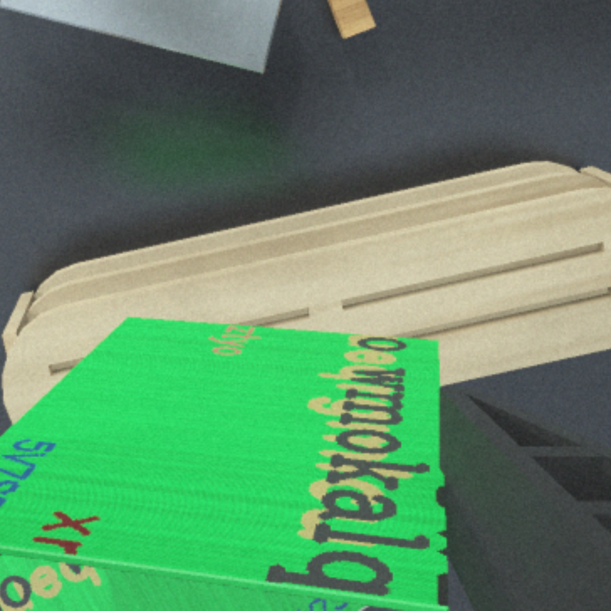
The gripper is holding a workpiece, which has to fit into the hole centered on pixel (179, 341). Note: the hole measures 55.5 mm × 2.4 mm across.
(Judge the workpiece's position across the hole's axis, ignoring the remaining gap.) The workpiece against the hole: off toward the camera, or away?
toward the camera
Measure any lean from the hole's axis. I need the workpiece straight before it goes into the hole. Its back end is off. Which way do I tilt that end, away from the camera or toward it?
Away from the camera.
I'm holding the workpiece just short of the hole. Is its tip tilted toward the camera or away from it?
Away from the camera.
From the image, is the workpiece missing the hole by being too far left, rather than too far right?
No
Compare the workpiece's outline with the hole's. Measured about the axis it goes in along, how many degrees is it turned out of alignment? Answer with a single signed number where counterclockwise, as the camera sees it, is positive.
-13 degrees
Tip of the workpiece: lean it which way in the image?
Left
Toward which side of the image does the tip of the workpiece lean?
Right
